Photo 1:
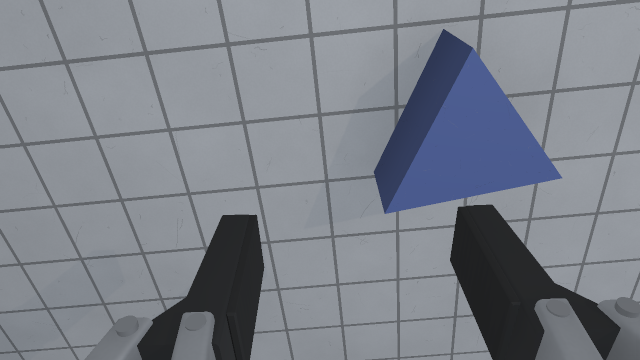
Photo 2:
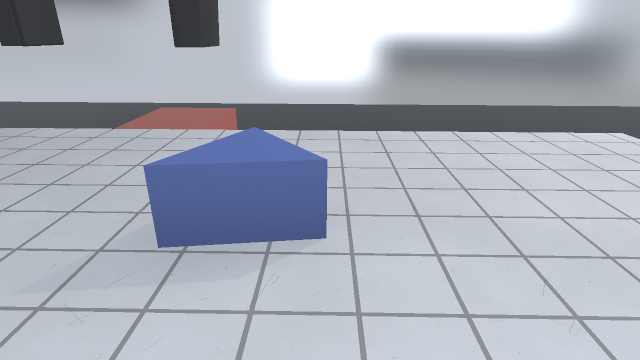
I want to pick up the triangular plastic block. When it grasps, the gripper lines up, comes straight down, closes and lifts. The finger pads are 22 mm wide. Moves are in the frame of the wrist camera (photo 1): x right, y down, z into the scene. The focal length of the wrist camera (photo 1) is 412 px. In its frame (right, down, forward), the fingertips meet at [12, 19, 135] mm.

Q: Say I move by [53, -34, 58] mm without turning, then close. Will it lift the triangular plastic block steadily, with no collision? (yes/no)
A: no

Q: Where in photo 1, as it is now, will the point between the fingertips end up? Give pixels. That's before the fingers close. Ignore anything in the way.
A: [459, 148]

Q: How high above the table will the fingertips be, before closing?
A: 20 mm

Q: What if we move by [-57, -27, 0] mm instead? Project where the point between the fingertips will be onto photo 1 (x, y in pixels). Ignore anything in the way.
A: [182, 155]
